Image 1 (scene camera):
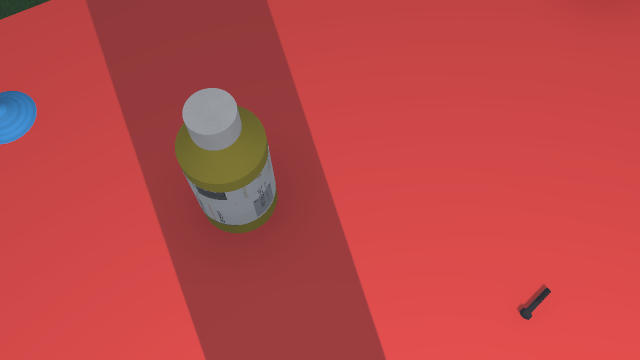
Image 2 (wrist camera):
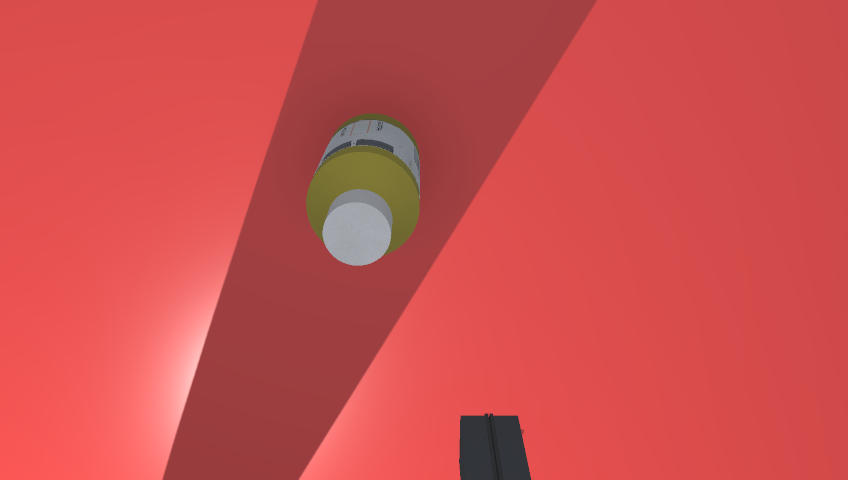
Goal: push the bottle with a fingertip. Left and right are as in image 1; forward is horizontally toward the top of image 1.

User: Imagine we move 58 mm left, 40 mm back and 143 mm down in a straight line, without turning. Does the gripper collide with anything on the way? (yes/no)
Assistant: no
